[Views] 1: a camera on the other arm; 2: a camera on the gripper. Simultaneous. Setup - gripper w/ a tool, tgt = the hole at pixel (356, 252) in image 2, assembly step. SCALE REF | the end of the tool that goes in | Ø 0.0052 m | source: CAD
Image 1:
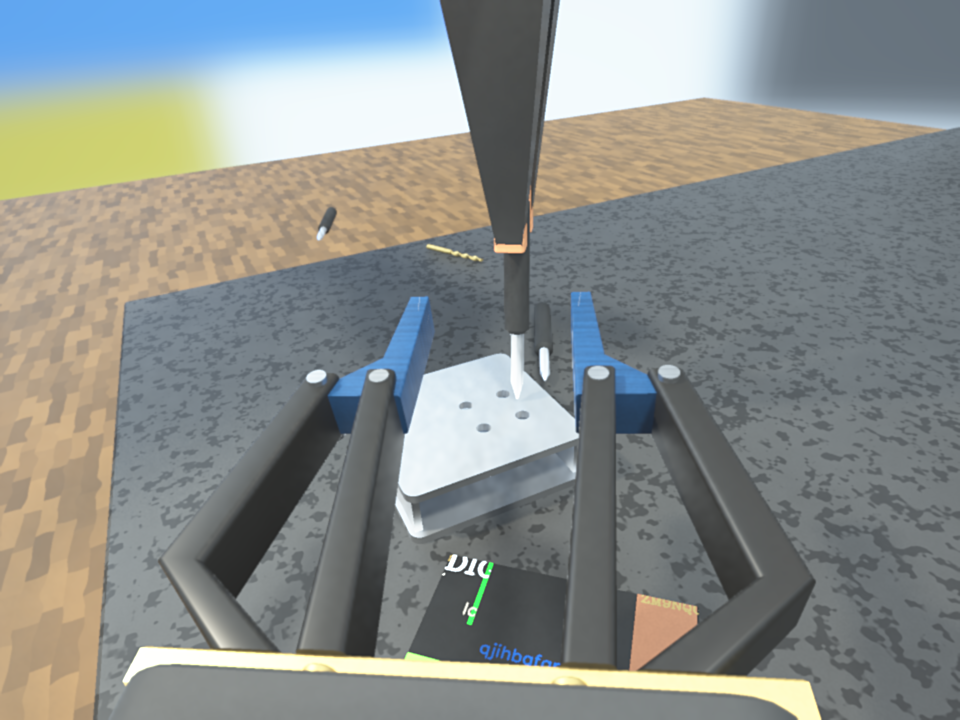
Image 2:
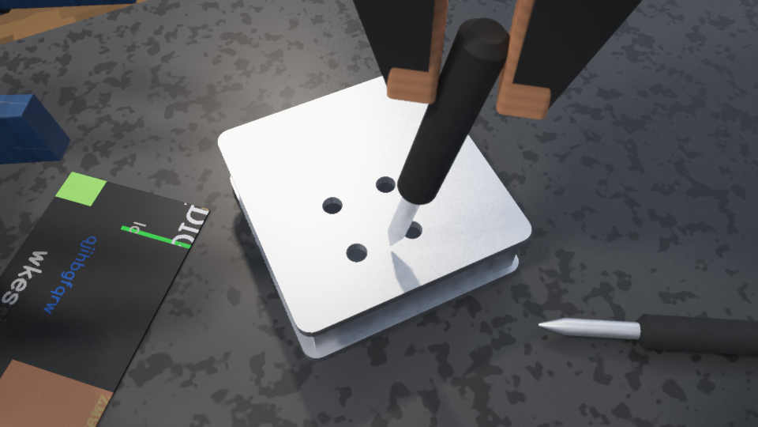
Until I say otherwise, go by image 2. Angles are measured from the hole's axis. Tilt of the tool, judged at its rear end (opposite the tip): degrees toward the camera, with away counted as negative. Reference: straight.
2°

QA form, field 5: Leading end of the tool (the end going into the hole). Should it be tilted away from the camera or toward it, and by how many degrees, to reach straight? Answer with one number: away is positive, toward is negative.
-2°

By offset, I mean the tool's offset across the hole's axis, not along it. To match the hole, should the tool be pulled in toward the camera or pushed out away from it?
Pulled in

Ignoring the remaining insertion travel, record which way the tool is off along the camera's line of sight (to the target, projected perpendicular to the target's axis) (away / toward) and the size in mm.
Away, 1.5 mm

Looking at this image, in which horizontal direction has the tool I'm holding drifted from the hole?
To the right.

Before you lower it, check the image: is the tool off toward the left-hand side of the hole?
No

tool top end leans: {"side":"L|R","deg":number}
{"side":"R","deg":11}

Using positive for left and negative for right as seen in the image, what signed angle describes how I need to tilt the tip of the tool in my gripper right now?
-11°
